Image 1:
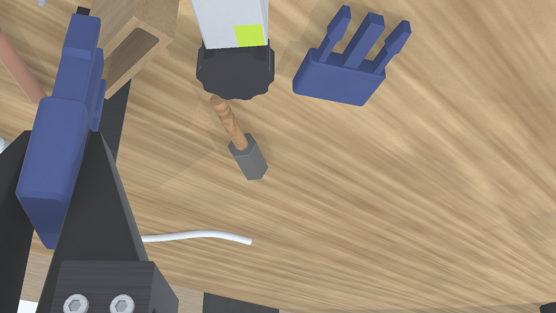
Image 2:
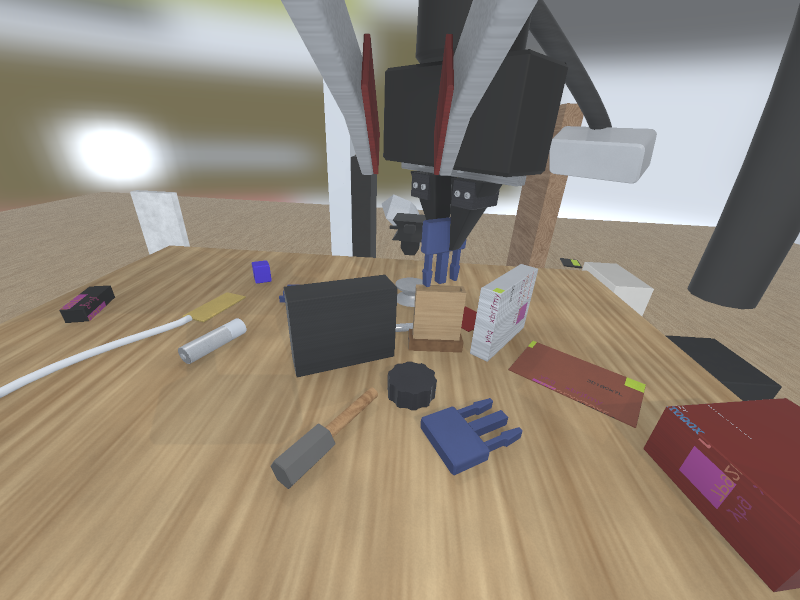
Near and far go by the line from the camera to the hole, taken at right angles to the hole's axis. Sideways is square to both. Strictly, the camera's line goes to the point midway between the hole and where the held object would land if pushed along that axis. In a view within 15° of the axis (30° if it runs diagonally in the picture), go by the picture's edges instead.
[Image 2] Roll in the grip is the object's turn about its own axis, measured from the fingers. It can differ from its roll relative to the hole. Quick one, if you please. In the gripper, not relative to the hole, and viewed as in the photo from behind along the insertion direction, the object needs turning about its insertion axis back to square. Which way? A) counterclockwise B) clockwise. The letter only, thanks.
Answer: A
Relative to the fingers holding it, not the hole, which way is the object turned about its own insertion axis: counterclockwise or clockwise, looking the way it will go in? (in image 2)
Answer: Clockwise
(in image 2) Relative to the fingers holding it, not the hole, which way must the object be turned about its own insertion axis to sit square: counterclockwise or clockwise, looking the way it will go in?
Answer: Counterclockwise
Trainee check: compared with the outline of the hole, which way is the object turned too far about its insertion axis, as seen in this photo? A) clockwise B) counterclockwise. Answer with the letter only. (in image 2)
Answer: B
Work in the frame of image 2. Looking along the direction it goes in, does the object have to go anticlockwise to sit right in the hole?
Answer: No
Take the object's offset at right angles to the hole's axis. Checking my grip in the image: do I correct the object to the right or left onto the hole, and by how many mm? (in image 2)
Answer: Right, 1 mm
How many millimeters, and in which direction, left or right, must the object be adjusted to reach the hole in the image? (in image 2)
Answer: 1 mm, right
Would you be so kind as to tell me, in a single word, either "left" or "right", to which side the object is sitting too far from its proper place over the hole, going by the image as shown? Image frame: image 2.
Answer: left
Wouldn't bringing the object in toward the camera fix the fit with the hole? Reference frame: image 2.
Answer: Yes
